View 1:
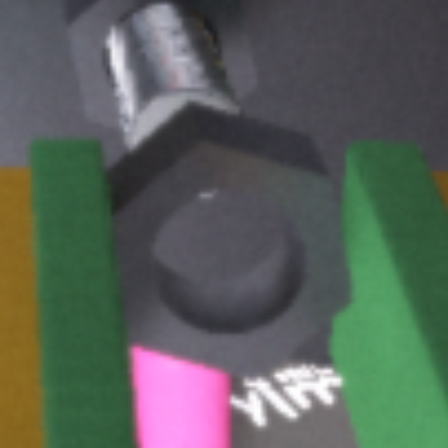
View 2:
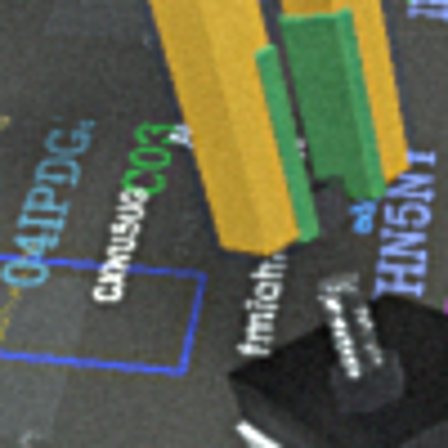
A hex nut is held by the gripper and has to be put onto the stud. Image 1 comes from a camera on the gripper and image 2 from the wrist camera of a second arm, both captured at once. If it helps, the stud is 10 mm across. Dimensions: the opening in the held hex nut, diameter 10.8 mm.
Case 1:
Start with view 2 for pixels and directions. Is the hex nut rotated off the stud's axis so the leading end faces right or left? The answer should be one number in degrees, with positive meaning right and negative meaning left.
0
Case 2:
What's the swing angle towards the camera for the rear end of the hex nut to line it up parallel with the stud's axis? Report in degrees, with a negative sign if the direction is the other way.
0
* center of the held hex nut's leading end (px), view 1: [213, 214]
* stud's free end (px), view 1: [189, 145]
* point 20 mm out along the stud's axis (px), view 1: [220, 249]
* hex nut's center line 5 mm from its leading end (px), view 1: [222, 242]
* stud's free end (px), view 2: [336, 281]
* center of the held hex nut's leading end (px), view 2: [319, 225]
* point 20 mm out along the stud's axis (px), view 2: [310, 200]
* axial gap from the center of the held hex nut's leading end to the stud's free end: 13.8 mm
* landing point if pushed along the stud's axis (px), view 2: [337, 281]
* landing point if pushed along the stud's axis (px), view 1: [192, 145]
